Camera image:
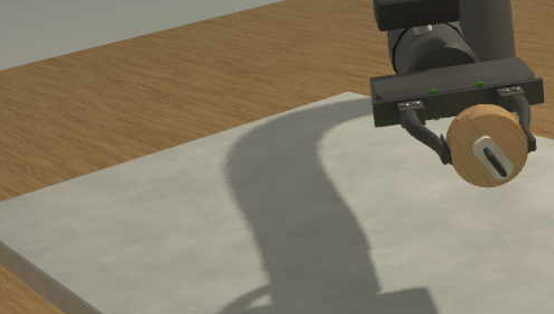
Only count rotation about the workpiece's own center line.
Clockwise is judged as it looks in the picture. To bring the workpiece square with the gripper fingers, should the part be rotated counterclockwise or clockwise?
clockwise
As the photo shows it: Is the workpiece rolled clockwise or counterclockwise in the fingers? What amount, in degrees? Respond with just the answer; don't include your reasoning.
counterclockwise, 31.8°
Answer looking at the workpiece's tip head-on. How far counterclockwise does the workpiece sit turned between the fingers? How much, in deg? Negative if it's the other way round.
31.8
